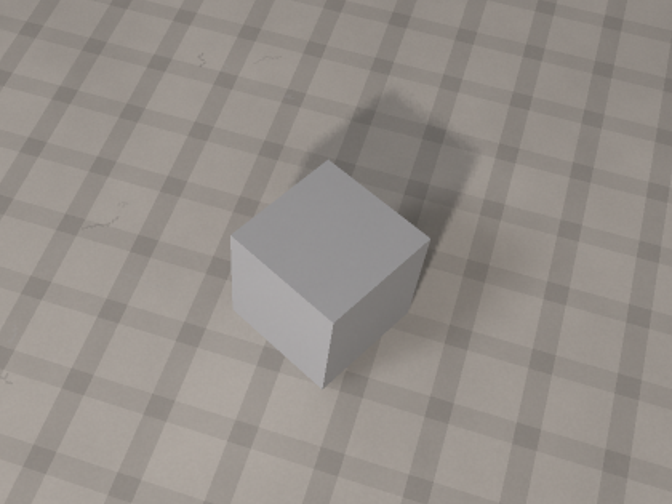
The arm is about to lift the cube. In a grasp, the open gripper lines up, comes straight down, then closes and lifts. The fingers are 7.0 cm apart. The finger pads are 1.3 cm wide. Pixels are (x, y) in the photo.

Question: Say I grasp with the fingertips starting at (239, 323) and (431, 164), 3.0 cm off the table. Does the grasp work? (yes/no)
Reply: yes
